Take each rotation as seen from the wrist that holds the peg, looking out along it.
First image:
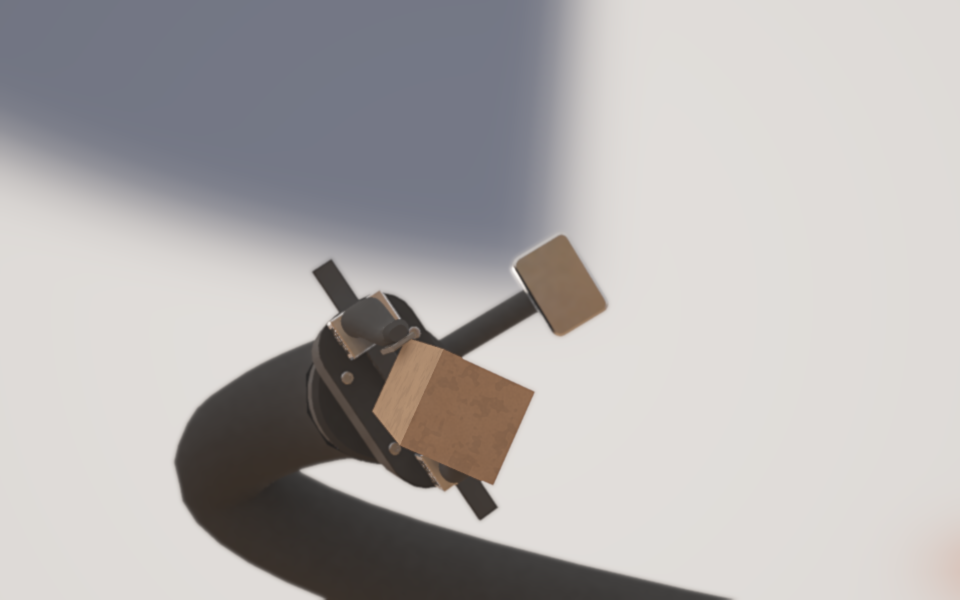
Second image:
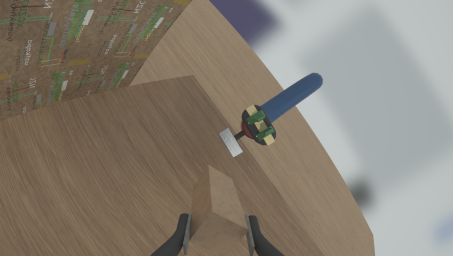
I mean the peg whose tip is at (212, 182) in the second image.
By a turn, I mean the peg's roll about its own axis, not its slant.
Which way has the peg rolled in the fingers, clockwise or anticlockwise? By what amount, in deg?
Clockwise, 32 degrees

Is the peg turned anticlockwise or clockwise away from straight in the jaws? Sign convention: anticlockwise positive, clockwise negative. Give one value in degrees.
-32
